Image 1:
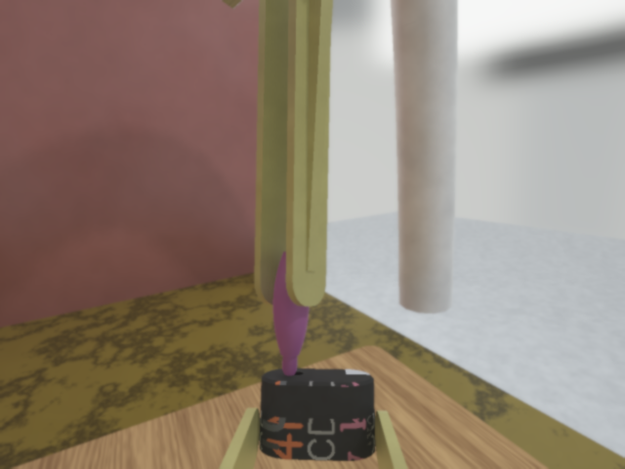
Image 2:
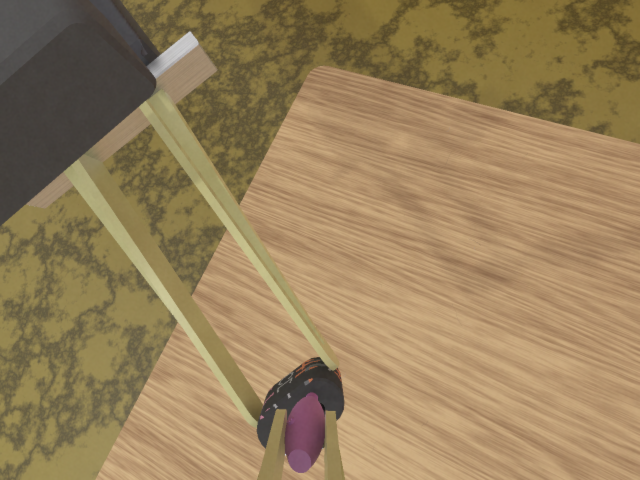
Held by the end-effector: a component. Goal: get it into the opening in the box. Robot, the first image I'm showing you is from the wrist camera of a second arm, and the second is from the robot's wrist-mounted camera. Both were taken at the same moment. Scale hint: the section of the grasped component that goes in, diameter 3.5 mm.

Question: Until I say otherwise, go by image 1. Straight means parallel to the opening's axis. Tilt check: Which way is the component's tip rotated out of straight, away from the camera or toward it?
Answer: The tip is rotated 5° away from the camera.

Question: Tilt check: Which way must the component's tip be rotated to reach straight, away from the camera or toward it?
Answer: The tip must be rotated 5° toward the camera.

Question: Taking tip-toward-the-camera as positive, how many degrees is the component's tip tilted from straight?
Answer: -5 degrees

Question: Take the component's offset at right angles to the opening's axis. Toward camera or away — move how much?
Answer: 3.9 mm away from the camera.

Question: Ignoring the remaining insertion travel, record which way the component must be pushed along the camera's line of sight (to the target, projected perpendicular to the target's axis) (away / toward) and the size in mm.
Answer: Away, 3.9 mm

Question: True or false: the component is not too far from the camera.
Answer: True

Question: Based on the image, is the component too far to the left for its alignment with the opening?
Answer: Yes

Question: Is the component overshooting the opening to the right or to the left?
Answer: left
